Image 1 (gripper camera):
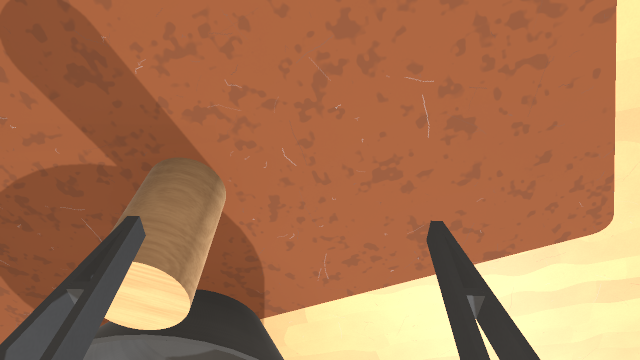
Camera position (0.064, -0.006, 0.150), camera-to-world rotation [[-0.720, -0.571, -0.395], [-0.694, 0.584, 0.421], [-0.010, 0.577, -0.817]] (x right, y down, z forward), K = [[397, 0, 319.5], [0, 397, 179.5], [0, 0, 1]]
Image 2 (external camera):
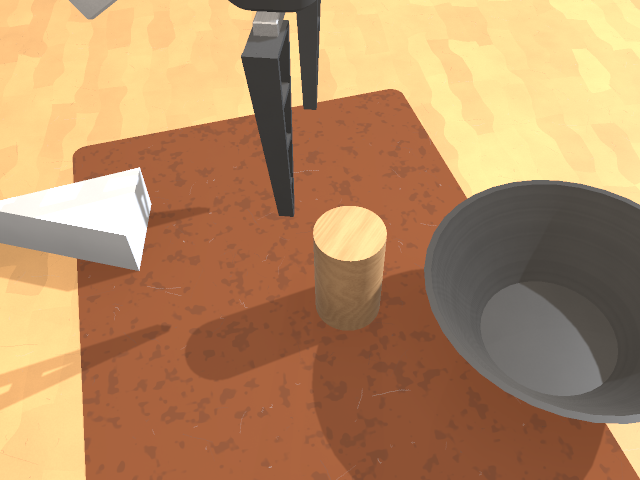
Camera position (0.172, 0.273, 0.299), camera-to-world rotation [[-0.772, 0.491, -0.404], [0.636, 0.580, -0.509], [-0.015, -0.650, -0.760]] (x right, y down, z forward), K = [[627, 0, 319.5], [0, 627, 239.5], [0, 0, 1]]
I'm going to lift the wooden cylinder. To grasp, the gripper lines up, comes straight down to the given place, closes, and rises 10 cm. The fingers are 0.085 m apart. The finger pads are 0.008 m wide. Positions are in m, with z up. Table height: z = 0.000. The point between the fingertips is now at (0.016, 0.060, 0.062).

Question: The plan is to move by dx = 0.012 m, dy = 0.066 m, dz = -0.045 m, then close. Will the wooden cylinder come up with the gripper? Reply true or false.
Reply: true
